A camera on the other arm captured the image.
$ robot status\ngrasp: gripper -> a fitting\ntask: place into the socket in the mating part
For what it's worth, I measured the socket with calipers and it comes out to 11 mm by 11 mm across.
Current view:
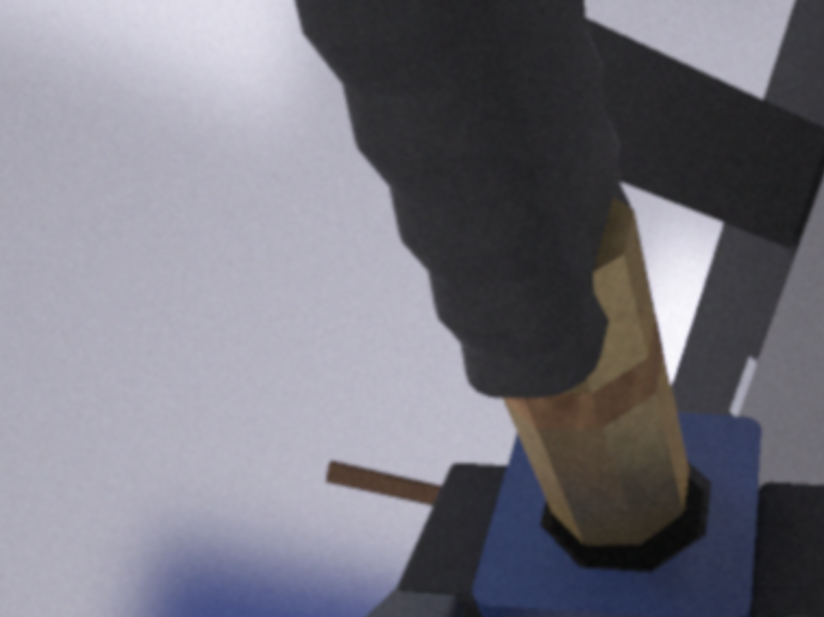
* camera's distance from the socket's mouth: 6.2 cm
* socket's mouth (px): [627, 503]
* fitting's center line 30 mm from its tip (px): [478, 43]
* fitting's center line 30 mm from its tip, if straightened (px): [553, 48]
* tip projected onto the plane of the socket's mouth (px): [623, 501]
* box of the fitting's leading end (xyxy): [559, 449, 685, 544]
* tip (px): [622, 495]
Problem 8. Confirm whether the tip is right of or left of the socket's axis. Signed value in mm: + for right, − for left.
-0.3
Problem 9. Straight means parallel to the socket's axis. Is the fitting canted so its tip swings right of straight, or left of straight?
Right
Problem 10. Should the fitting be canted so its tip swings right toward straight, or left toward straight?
Left
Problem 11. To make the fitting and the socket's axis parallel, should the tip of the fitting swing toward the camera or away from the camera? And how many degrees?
away, 2.8°
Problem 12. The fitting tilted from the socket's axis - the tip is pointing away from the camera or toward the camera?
toward
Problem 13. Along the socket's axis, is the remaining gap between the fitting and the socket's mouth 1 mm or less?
yes
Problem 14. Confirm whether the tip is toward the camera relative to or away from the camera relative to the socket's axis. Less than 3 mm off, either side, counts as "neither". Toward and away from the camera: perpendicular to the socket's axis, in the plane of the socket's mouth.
neither
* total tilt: 6.8°
